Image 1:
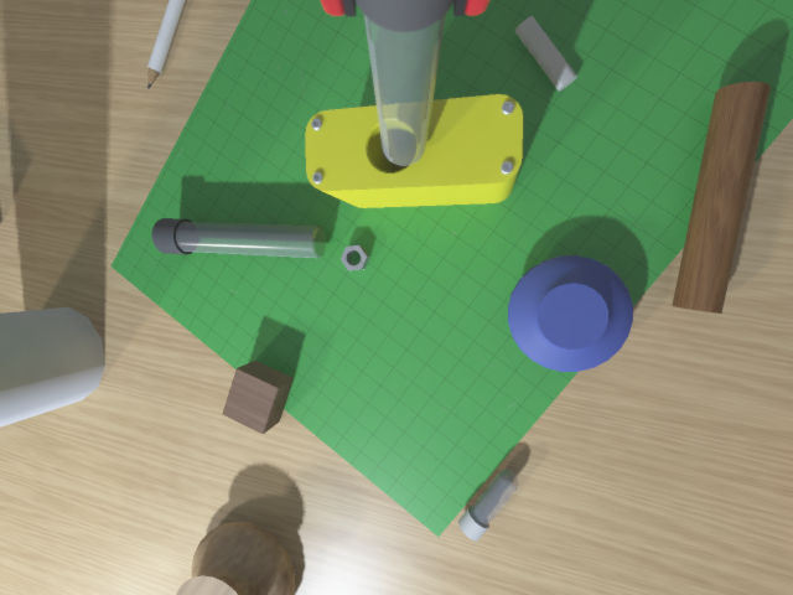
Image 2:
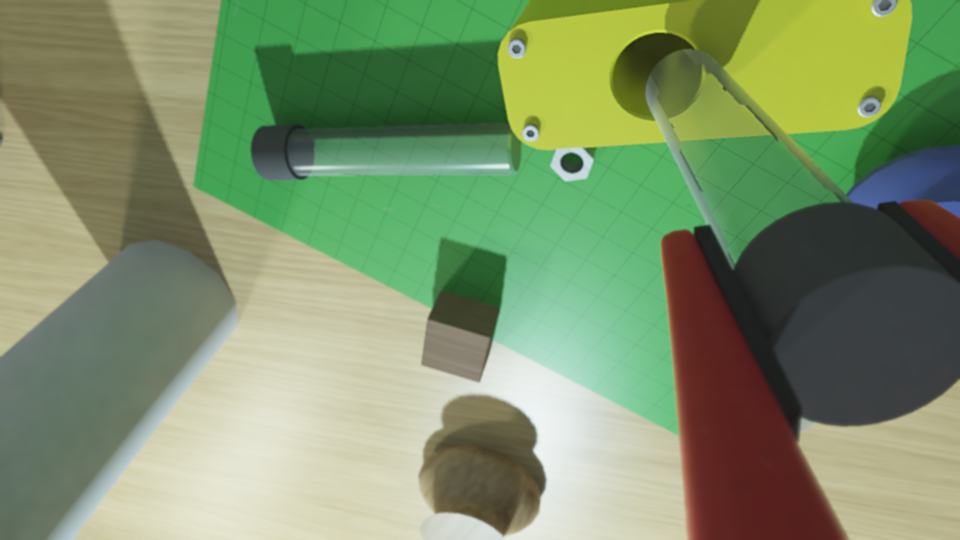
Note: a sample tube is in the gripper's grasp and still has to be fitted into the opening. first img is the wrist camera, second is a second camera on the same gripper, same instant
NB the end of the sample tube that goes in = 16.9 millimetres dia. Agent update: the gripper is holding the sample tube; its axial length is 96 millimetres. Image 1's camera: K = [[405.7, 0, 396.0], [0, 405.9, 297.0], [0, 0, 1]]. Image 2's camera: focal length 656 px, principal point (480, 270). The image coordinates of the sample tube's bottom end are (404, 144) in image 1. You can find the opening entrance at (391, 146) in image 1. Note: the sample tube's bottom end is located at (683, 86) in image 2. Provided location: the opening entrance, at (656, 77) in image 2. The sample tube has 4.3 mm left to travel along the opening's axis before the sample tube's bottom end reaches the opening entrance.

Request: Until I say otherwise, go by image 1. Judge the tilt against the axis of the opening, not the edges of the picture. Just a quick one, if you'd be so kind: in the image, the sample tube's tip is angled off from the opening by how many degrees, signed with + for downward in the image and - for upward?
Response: +5°
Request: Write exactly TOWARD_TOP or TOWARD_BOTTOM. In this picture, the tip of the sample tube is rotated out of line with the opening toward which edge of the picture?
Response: TOWARD_BOTTOM
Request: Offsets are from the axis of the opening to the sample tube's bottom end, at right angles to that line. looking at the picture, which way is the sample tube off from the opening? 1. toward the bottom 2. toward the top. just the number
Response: 1
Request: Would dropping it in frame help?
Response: No
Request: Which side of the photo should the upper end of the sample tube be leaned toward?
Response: The left.
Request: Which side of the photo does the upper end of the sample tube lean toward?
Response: The right.
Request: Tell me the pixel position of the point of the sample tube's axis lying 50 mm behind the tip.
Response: (404, 73)
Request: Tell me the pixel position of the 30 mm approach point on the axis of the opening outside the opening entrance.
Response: (370, 119)
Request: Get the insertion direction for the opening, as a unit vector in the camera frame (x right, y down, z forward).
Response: [0.22, -0.08, 0.97]
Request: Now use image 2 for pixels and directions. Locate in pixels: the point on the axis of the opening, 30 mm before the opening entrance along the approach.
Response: (649, 133)
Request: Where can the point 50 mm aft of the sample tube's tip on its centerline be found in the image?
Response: (744, 173)
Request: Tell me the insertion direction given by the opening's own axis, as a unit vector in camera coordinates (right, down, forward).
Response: [0.25, -0.60, 0.76]
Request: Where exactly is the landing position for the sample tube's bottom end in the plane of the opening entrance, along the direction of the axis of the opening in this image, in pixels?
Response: (683, 79)
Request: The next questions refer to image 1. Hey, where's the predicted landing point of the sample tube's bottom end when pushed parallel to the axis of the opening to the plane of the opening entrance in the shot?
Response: (406, 148)
